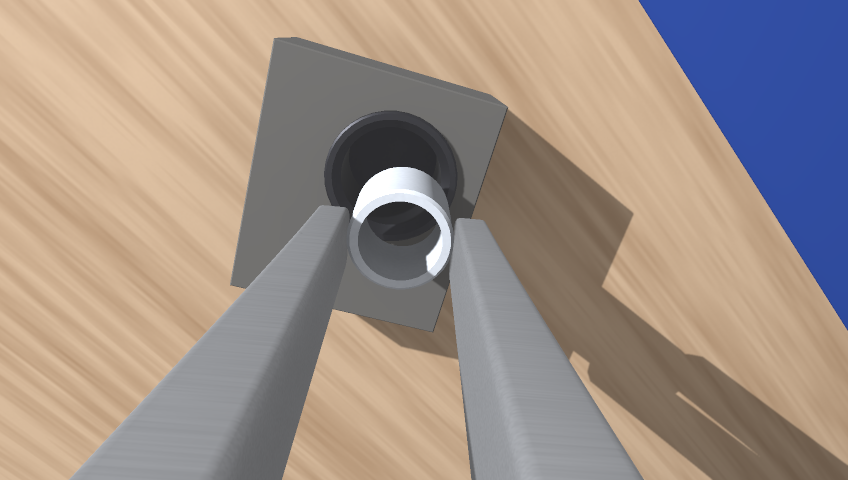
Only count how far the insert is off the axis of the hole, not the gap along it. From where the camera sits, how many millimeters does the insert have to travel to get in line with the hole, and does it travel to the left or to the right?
3 mm, to the left

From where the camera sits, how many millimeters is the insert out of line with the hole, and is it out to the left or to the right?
3 mm, to the right

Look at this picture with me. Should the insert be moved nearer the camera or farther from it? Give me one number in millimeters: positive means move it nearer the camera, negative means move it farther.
+6 mm

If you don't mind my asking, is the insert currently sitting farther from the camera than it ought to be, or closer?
farther
